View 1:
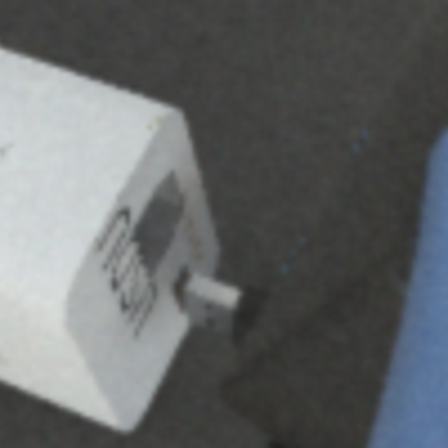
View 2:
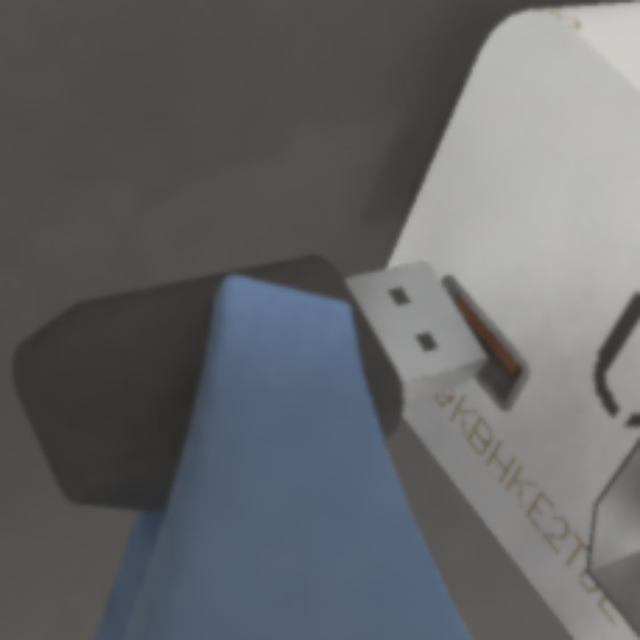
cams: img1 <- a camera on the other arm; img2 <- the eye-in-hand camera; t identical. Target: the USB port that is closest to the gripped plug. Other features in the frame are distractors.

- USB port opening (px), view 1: (183, 289)
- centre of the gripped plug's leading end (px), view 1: (190, 297)
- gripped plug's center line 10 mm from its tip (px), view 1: (233, 314)
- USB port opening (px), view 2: (476, 342)
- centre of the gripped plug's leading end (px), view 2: (447, 321)
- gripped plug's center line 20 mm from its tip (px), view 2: (278, 364)
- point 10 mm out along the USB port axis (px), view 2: (395, 363)
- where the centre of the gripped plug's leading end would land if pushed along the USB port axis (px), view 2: (456, 319)
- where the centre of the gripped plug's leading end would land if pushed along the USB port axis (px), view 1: (185, 295)
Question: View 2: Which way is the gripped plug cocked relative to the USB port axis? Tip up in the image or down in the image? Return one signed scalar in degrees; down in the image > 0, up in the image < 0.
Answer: 0
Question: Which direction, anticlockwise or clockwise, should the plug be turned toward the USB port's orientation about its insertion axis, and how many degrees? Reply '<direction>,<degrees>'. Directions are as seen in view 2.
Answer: anticlockwise,11
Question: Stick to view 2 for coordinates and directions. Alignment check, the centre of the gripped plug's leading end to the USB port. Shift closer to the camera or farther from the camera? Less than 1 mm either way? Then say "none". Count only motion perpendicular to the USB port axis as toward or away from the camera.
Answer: closer
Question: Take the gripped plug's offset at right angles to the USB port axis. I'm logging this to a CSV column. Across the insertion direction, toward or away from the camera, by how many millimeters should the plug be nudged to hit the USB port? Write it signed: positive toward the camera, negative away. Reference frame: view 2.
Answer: 2.1
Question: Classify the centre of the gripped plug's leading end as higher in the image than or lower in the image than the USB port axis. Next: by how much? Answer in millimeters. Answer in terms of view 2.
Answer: 2.6 mm higher
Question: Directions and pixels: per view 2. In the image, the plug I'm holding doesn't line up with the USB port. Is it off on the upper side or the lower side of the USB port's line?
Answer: upper
